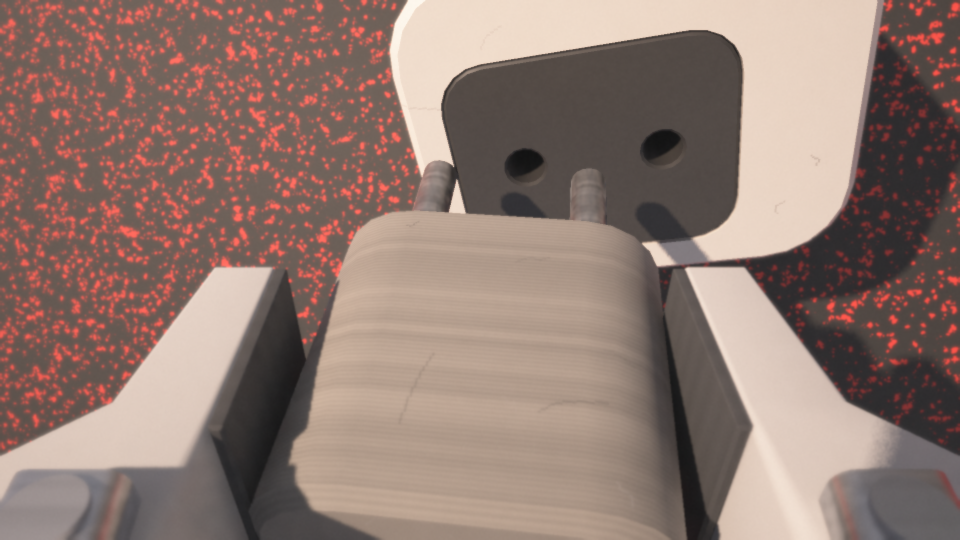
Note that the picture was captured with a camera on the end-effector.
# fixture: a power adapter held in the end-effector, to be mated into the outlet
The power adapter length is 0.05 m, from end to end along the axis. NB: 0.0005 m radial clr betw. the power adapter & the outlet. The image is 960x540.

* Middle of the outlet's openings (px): (593, 158)
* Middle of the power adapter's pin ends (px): (514, 175)
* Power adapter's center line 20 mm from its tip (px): (499, 287)
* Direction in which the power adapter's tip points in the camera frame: [0.12, -0.70, 0.70]
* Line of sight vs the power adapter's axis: 37 degrees
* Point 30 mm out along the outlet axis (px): (606, 298)
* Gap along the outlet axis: 8.6 mm
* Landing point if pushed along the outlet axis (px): (517, 144)
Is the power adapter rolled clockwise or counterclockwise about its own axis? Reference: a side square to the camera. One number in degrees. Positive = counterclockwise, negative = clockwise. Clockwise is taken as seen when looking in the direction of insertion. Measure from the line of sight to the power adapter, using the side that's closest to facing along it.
5
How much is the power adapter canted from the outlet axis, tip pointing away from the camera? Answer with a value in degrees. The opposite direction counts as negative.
-6
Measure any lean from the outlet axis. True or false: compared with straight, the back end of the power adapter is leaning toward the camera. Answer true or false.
false
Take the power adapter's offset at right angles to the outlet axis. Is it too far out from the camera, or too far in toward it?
Too far in toward the camera, 2.5 mm.
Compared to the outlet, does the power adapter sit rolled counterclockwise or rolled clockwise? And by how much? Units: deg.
11 degrees clockwise
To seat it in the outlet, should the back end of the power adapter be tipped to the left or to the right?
right
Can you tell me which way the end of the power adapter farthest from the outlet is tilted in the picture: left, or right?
Left
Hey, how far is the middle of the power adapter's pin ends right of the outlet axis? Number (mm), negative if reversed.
-10.6
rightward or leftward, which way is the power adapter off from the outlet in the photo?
leftward
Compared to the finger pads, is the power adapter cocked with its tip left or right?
Right
